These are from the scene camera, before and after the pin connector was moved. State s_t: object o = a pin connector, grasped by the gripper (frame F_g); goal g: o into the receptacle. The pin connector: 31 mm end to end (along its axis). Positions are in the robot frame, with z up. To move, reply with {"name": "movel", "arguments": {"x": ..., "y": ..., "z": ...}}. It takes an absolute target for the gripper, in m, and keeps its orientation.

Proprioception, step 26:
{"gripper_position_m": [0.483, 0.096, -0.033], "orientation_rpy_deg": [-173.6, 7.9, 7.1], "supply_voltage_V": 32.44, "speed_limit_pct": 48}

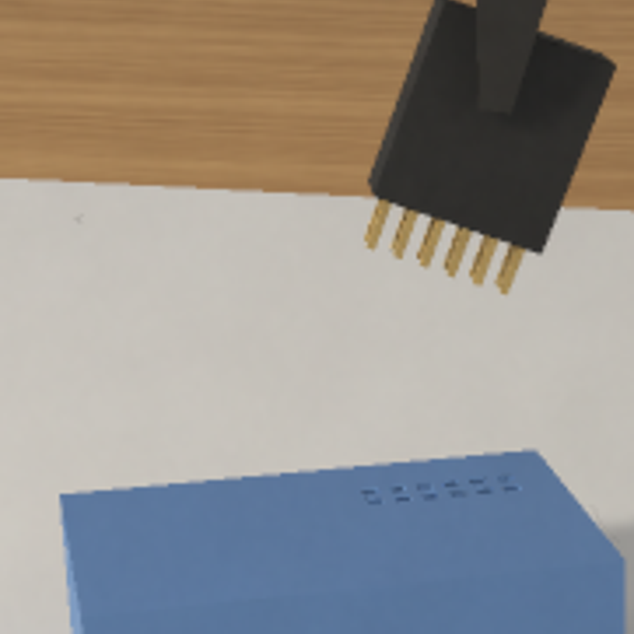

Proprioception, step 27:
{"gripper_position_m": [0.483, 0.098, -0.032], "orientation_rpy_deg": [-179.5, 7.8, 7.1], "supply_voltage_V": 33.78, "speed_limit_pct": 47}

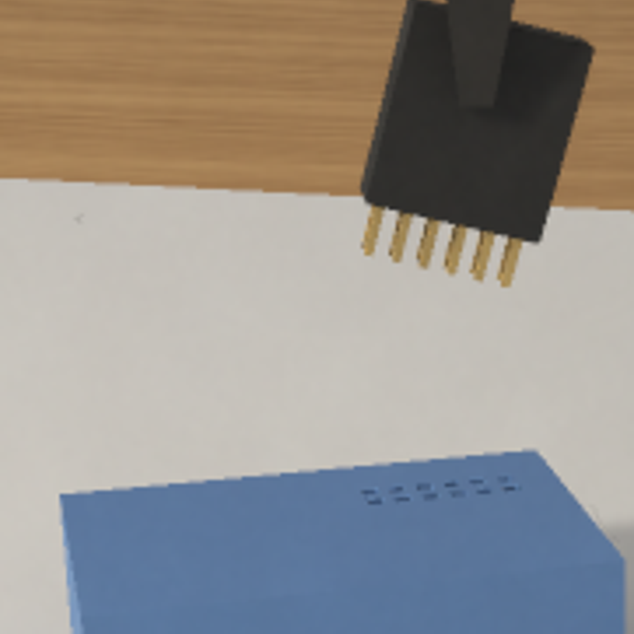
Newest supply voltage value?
33.78 V

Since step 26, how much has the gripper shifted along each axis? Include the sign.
[0.000, 0.002, 0.001]

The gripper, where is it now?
[0.483, 0.098, -0.032]
